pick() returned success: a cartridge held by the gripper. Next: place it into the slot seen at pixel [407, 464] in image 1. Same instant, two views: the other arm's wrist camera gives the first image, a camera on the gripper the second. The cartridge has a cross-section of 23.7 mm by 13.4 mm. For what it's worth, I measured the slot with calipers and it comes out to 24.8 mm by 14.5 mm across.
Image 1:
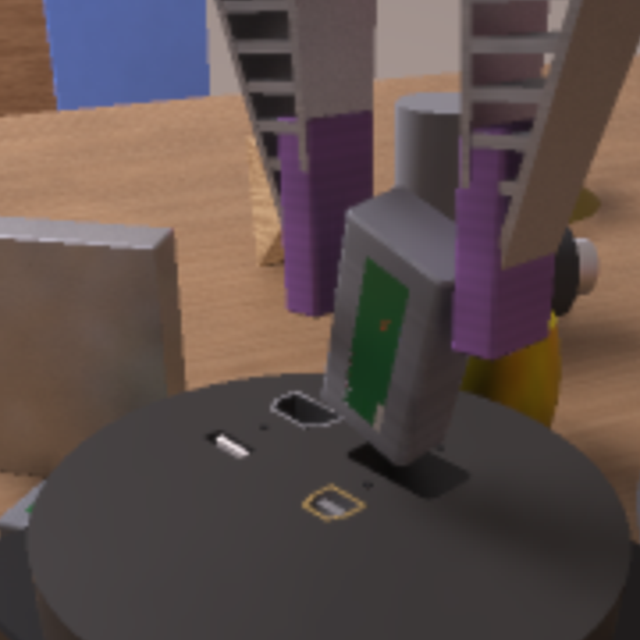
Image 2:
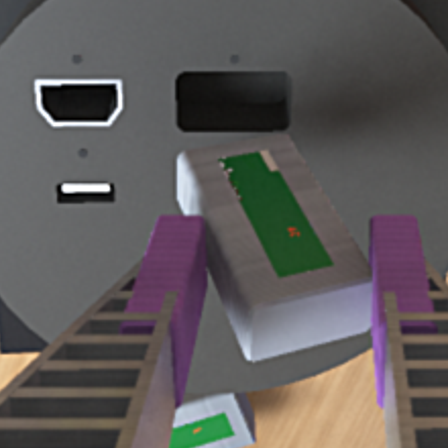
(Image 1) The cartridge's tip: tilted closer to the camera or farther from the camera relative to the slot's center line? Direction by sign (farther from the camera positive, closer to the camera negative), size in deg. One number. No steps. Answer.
17.8
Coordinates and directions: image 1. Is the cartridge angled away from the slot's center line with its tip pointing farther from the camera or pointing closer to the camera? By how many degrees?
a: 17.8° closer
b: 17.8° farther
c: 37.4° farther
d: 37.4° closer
b
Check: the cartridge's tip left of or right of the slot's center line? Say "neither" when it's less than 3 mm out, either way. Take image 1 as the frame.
left
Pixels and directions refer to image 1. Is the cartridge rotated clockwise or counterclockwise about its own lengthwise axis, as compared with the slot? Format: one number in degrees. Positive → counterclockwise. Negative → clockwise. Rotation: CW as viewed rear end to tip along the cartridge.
-0.5
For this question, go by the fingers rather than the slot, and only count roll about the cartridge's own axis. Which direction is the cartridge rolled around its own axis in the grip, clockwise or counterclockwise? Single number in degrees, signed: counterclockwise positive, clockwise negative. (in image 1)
-5.6
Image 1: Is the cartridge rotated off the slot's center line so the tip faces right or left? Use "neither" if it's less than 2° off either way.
left
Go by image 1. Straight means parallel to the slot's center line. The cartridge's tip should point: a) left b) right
b
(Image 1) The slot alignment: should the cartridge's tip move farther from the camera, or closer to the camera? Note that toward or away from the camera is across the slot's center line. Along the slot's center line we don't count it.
farther
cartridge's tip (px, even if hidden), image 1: [382, 418]
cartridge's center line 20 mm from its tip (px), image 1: [398, 343]
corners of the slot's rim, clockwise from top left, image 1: [341, 454], [389, 431], [476, 475], [429, 501]
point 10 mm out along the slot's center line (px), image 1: [410, 422]
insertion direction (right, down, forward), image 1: [0.01, 0.82, 0.57]
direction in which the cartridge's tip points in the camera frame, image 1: [-0.07, 0.59, 0.80]
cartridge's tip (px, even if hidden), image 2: [233, 166]
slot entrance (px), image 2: [234, 102]
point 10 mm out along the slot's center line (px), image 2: [235, 123]
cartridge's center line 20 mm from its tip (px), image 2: [266, 229]
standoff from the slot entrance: 13.7 mm
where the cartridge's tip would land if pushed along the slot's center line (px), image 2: [231, 135]
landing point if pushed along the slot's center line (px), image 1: [379, 477]
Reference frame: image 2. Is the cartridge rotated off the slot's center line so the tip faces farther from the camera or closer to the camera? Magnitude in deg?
9.8° closer
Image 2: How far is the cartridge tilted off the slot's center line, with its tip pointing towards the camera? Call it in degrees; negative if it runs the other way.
9.8
